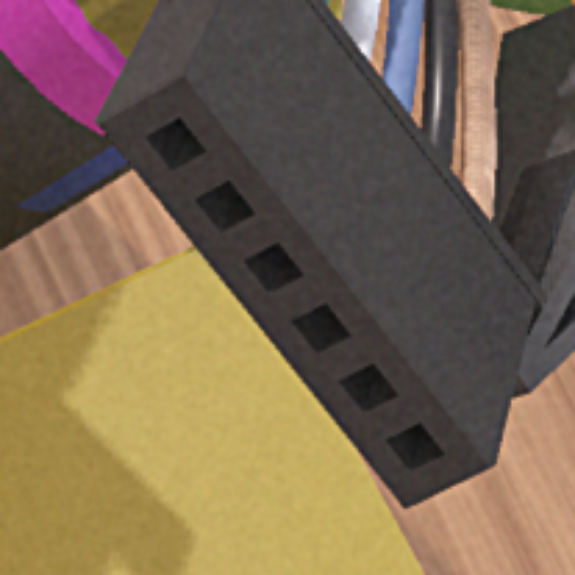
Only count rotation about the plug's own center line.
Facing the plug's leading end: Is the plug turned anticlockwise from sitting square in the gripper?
yes
